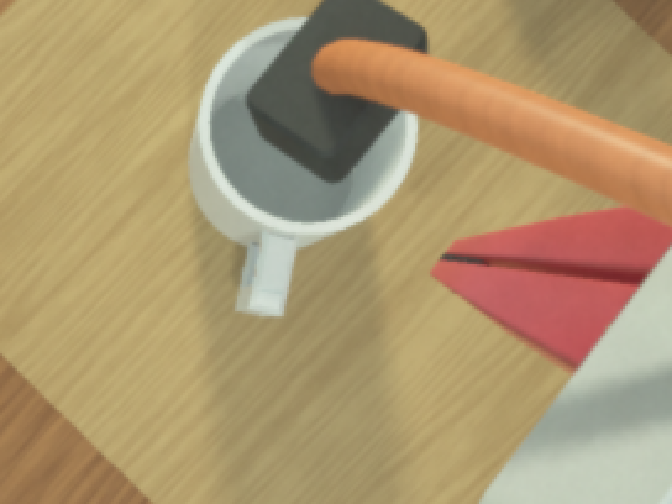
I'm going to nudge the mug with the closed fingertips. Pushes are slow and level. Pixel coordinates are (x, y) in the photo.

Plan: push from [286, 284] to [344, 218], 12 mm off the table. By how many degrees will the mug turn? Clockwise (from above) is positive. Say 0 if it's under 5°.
-7
